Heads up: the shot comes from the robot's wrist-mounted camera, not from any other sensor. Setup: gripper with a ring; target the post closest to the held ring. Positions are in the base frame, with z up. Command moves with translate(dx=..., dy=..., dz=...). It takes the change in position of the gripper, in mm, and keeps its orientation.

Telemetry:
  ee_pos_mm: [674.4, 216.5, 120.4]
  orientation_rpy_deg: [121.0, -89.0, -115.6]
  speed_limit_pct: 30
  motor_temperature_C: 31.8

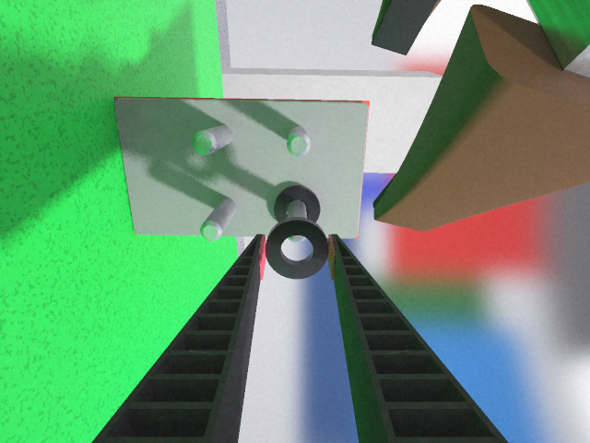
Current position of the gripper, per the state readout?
[674.4, 216.5, 120.4]

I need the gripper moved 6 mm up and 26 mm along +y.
translate(dx=0.0, dy=26.0, dz=6.0)
